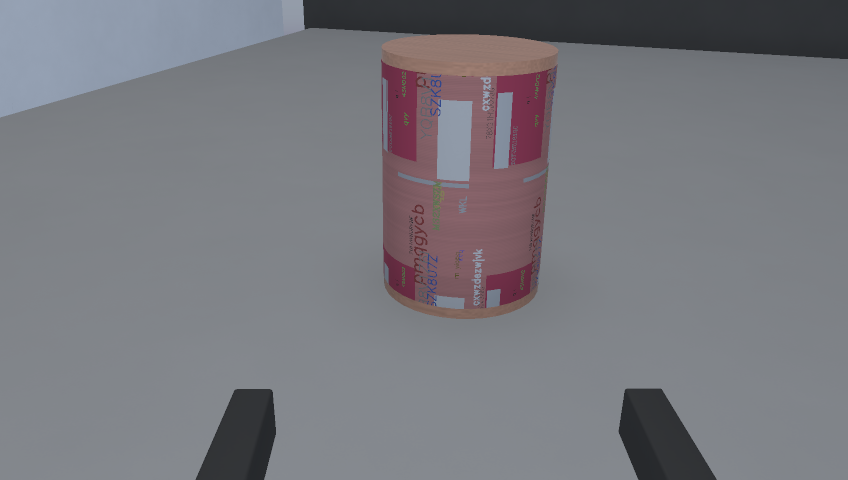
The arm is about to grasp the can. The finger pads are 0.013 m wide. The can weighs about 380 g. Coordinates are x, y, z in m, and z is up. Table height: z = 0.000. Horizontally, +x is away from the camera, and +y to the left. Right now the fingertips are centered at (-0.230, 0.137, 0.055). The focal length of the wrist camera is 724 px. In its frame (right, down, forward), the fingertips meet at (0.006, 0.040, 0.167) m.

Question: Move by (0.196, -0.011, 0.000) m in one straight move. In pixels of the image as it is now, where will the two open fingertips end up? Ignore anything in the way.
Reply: (374, 156) and (541, 157)

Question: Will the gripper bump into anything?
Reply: Yes.
